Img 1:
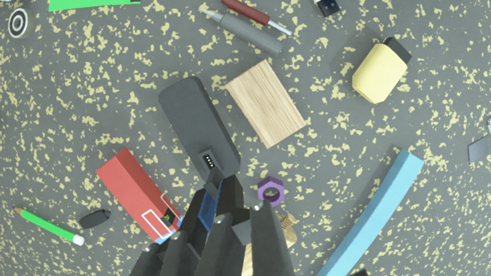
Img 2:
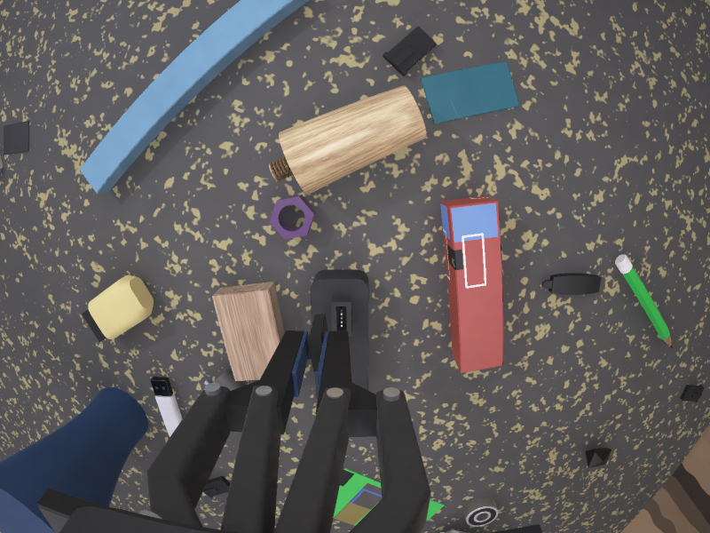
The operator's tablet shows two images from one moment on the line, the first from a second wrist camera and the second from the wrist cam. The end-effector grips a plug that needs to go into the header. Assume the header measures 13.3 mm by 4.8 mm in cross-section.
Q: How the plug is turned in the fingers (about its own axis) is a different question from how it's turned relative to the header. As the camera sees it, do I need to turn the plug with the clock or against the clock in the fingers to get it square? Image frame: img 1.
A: with

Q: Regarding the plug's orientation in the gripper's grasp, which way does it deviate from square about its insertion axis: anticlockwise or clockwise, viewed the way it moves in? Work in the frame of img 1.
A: Anticlockwise

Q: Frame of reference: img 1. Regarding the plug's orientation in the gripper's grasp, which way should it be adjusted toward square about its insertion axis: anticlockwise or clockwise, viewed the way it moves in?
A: Clockwise

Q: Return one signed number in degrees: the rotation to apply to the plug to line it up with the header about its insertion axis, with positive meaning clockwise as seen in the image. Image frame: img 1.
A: 7

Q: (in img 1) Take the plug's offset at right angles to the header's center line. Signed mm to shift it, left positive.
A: 8.0 mm

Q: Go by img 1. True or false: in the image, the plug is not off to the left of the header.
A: True
